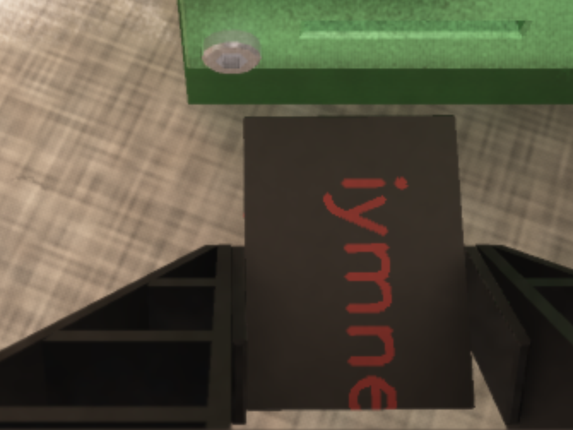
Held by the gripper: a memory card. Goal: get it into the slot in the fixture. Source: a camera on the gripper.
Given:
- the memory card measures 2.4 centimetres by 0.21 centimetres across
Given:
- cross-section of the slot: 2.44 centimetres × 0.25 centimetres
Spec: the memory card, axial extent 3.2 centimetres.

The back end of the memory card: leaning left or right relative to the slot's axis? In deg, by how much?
Left, 2 degrees

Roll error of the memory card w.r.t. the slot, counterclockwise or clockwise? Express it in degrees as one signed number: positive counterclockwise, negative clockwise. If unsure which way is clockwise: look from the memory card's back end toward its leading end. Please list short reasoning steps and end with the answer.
Across its leading end, its midline runs from (243,118) to (452,117)
Matched to the slot, that would run from (243,118) to (452,117)
So it's rolled about 0°
Answer: 0

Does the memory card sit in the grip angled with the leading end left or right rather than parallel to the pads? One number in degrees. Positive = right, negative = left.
0

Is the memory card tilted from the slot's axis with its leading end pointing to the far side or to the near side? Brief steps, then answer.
If it were straight, the memory card would be seen about 63° from end-on
It's seen about 75° from end-on
Its back end leans 75 - 63 = 12° to the far side, so its leading end points to the near side
Answer: Near side

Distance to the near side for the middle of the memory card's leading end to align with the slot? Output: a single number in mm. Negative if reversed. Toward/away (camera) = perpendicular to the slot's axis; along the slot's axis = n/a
4.7

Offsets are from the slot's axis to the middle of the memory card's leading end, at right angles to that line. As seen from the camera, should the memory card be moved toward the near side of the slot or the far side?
near

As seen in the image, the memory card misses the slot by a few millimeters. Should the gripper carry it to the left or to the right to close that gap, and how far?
To the right, 8.1 mm

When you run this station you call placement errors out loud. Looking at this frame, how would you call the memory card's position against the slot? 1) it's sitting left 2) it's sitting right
1
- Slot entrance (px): (413,29)
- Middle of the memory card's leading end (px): (348,117)
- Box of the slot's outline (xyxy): [303, 23, 526, 35]
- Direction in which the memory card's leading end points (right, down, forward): [-0.01, -0.98, 0.22]
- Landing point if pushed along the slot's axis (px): (344,58)
